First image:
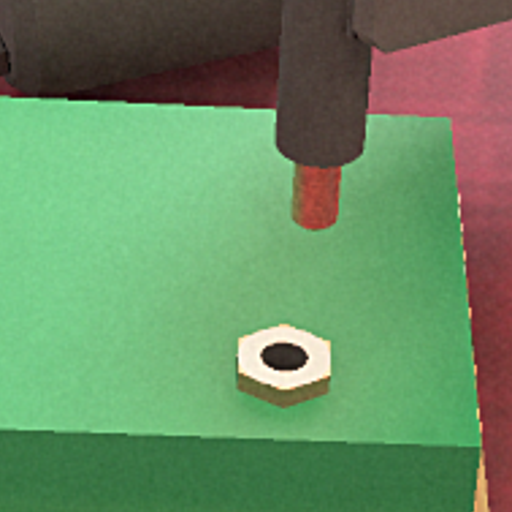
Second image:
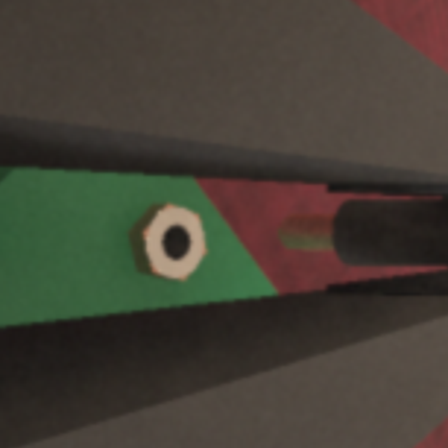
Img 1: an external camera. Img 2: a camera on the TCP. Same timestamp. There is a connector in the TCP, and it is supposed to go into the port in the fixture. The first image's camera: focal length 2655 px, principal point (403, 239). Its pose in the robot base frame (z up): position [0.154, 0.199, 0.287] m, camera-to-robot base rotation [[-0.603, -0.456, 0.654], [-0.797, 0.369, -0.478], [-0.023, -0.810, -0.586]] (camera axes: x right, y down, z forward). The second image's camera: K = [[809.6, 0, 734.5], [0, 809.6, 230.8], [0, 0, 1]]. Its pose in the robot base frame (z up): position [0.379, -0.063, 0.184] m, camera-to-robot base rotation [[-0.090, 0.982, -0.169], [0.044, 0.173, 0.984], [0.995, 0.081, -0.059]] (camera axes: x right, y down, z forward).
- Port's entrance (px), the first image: (284, 356)
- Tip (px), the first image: (313, 221)
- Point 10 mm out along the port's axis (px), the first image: (288, 290)
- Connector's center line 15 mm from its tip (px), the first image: (321, 113)
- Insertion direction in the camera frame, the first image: [-0.08, 0.81, 0.58]
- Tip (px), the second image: (286, 231)
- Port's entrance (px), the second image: (176, 242)
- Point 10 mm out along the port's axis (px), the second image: (232, 243)
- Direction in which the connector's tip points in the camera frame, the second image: [-0.99, -0.01, 0.13]
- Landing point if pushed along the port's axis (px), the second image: (169, 230)
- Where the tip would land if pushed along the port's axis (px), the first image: (303, 359)
